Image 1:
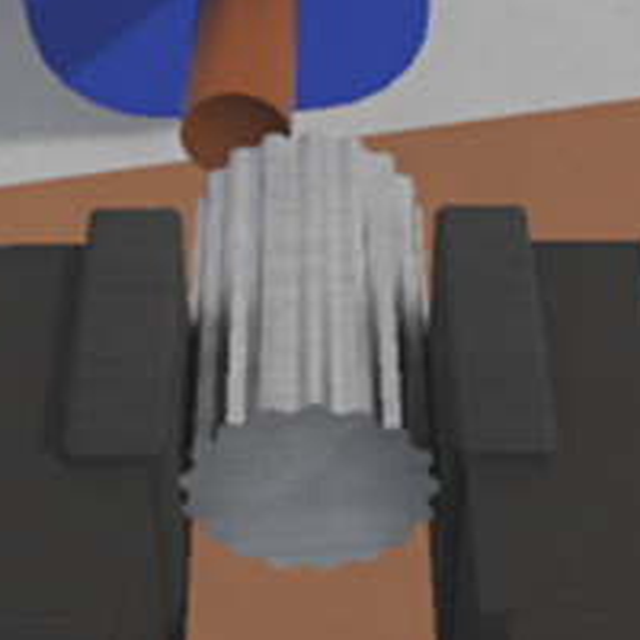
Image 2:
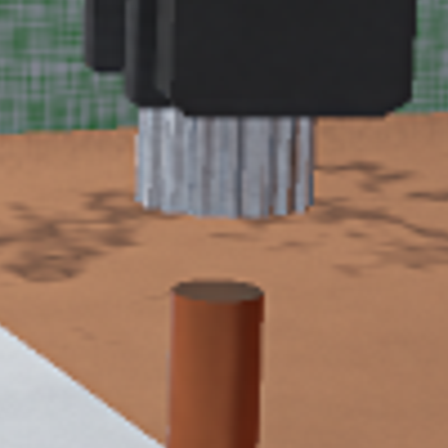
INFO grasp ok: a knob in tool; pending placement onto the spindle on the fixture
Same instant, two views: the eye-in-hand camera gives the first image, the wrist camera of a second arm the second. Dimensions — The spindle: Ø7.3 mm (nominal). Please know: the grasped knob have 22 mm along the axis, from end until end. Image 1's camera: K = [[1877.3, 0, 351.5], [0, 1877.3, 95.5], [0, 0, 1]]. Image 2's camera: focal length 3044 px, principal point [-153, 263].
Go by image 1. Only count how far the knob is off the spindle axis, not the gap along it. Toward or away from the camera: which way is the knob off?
Away from the camera

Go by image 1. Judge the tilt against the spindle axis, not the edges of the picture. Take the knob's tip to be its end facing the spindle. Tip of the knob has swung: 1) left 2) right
1

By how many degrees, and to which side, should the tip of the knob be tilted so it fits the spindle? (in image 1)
2° to the right

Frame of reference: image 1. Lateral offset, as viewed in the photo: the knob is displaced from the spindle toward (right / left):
Right
